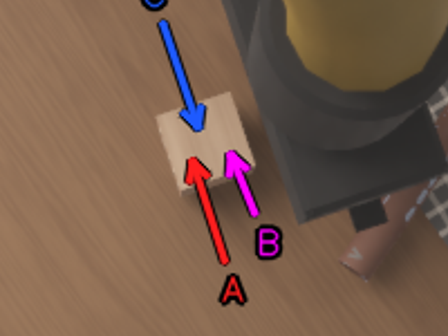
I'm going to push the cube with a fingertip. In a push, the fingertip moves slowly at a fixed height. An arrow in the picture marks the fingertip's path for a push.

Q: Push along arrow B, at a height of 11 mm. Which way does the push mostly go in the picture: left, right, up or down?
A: up

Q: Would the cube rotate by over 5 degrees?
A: Yes
